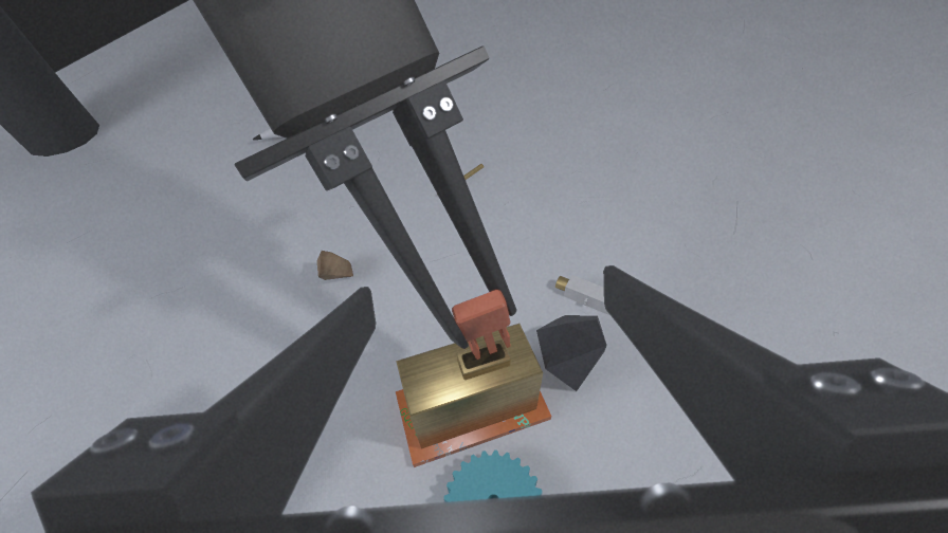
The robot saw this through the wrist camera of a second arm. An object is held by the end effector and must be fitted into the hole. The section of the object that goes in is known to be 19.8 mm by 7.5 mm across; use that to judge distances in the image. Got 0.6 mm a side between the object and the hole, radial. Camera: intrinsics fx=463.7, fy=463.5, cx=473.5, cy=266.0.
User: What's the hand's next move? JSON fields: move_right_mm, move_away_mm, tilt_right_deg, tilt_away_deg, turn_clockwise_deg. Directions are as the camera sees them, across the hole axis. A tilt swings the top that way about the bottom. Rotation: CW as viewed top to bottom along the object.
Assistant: {"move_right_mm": -4.0, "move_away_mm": -4.0, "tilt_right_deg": 9, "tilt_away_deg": -1, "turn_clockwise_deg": -1}
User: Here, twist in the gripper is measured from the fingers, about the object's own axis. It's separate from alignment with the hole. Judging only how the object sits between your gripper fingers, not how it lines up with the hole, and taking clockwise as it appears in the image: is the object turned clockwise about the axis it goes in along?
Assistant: Yes
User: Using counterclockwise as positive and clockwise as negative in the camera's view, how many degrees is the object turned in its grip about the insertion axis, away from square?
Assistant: -17°
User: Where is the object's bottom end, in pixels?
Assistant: [491, 347]
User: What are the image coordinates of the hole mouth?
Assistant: [483, 356]
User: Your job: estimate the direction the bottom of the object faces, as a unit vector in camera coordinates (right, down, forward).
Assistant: [0.19, 0.64, 0.74]
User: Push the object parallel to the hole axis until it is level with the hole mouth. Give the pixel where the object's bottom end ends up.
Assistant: [491, 348]
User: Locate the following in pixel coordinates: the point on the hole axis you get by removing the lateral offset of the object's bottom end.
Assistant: [483, 354]
